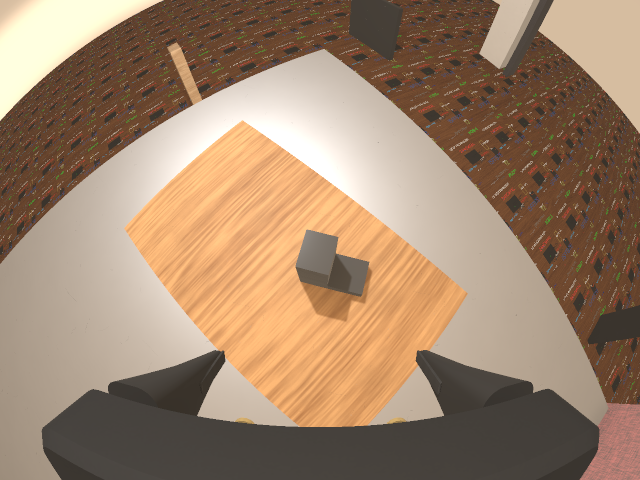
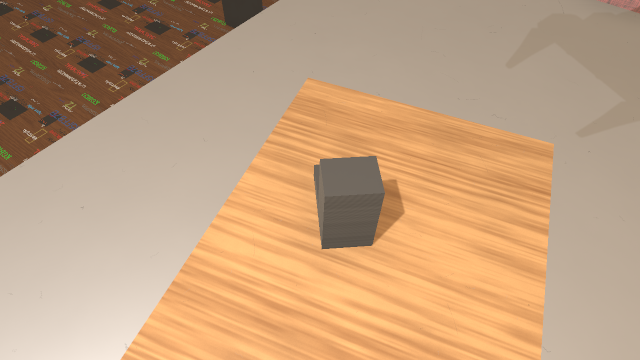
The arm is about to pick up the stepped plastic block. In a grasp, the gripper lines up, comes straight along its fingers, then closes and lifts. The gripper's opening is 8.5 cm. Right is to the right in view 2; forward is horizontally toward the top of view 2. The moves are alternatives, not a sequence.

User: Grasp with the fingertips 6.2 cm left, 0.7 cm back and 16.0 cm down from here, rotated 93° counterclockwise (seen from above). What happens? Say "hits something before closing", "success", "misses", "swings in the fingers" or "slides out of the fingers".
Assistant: hits something before closing

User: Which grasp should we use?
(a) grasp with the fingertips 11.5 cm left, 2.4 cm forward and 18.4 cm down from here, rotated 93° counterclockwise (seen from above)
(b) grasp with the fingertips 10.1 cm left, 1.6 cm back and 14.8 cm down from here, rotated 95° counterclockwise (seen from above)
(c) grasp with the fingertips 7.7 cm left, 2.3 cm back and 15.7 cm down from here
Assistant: (c)

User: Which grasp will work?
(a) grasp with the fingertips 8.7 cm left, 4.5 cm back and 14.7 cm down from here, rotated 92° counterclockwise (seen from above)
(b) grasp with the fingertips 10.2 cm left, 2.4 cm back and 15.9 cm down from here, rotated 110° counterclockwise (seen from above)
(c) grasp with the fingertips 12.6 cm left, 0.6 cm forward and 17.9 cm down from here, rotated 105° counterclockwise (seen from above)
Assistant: (a)

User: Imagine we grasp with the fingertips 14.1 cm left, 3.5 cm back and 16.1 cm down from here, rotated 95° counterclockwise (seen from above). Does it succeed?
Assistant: No.

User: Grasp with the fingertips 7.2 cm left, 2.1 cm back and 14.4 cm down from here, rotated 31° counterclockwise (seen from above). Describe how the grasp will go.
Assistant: It slips out as the fingers close.

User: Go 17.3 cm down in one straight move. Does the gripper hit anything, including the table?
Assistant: No.

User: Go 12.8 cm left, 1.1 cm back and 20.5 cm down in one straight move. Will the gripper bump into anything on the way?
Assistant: Yes.
